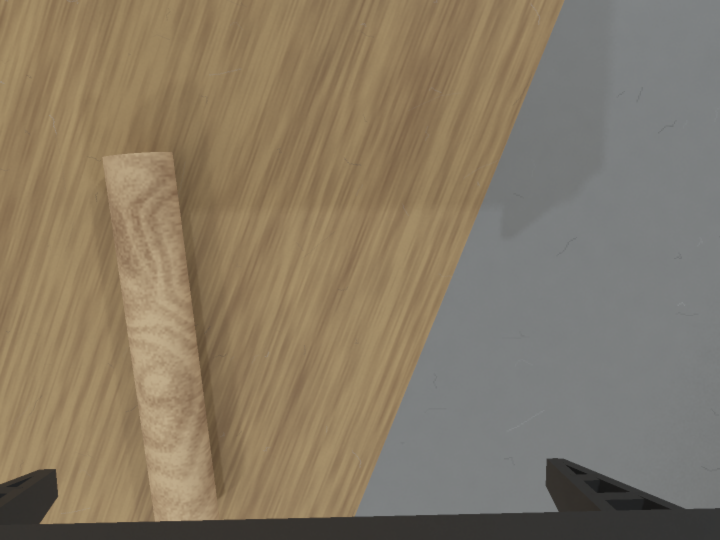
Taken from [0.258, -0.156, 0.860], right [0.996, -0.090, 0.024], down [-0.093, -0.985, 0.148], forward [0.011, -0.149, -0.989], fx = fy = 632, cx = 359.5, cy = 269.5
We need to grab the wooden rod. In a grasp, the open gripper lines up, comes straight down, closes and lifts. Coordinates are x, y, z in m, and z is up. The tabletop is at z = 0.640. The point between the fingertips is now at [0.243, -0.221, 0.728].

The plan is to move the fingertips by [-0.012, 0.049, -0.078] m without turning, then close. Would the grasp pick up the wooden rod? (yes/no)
yes
